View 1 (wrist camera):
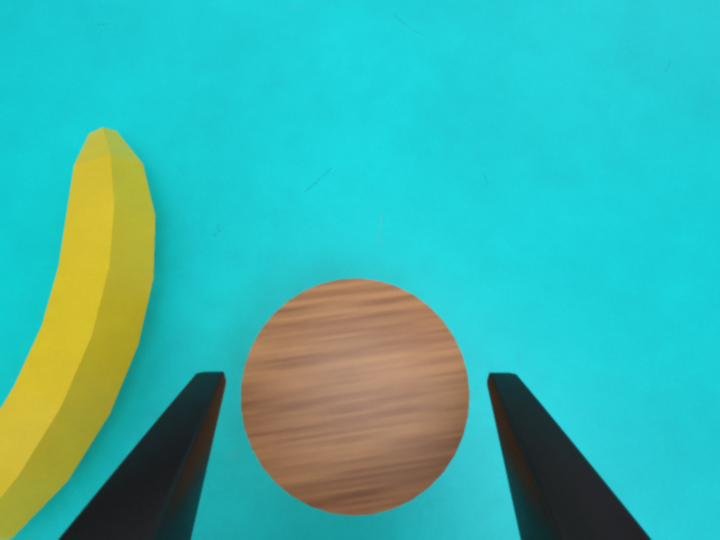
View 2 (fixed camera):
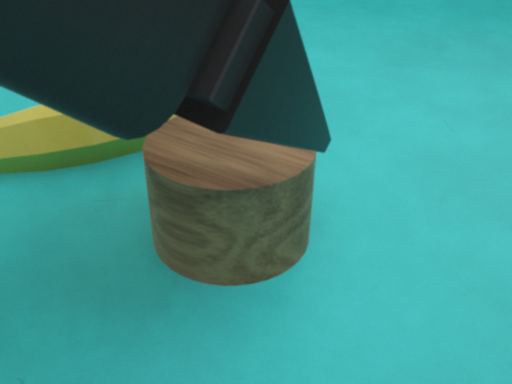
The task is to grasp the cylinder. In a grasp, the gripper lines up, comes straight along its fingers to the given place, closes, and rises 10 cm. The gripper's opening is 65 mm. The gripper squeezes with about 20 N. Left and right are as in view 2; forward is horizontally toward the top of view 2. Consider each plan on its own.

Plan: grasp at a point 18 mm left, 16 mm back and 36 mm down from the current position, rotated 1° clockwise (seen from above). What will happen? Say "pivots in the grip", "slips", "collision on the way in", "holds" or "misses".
slips

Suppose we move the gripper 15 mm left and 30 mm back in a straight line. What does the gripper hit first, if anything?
Nothing

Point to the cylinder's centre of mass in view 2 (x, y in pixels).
(230, 190)
